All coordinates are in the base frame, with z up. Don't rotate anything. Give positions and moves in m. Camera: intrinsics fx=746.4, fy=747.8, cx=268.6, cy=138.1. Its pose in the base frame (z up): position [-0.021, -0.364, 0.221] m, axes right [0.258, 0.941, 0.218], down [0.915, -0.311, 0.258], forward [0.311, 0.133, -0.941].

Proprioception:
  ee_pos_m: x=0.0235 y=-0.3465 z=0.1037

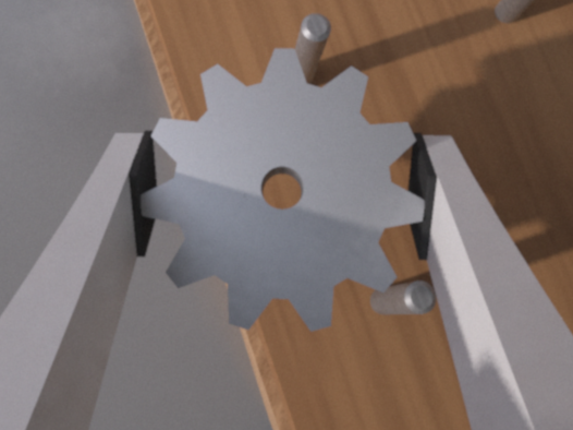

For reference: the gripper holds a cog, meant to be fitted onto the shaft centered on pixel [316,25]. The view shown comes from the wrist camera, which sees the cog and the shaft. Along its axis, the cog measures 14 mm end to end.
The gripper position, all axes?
x=0.0235 y=-0.3465 z=0.1037

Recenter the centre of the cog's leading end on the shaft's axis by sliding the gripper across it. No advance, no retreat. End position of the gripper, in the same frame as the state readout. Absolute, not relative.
x=-0.0026 y=-0.3277 z=0.0887
